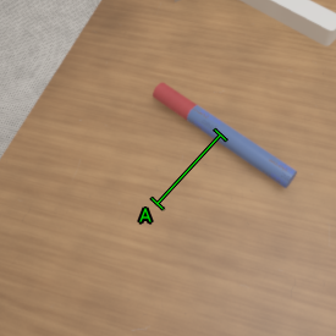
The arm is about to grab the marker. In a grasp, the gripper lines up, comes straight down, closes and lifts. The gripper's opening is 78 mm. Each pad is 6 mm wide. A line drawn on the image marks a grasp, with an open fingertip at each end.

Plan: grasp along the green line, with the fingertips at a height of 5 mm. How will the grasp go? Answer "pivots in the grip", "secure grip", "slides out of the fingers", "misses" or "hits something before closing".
hits something before closing
